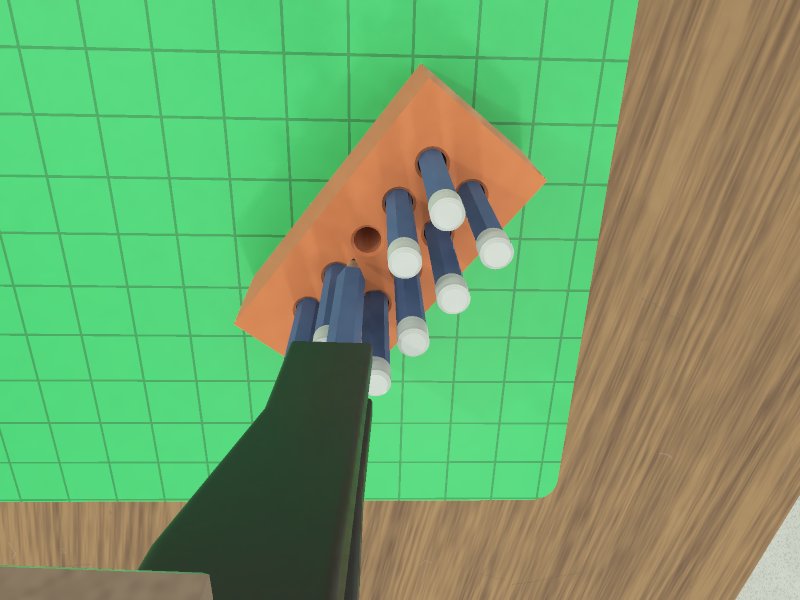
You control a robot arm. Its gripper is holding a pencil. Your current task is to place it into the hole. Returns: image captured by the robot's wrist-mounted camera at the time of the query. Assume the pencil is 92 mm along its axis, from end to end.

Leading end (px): (353, 259)
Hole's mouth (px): (367, 241)
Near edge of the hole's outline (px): (368, 227)
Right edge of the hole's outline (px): (381, 242)
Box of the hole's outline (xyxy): [353, 227, 381, 253]
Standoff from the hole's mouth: 2.9 mm
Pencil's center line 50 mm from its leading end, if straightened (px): (347, 330)
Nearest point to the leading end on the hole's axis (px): (367, 244)

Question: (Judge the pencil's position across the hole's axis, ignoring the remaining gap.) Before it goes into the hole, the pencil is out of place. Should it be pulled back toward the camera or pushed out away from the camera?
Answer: Pulled back

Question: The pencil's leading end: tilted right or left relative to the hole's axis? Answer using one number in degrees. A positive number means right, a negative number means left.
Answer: +1

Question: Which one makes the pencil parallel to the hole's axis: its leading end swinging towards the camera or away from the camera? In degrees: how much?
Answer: 0°
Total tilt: 1°
